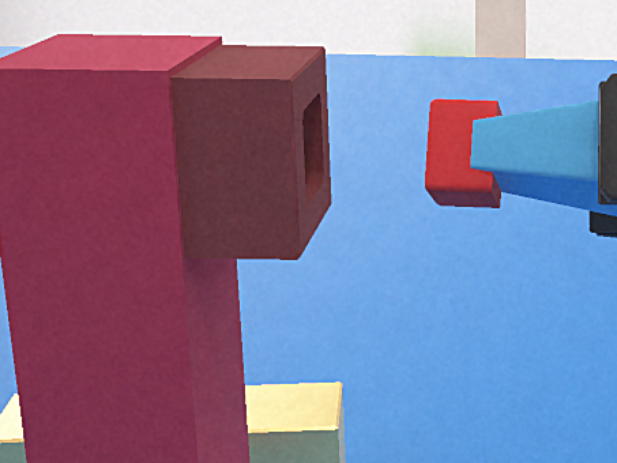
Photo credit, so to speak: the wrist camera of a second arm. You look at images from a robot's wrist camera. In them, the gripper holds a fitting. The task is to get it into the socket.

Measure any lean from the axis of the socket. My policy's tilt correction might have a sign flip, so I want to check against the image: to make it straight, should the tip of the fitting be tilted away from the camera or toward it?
The tip should be tilted toward the camera.
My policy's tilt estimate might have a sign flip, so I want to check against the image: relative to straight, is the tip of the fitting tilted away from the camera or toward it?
The tip is tilted away from the camera.
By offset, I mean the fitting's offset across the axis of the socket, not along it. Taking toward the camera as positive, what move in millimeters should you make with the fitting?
-8 mm
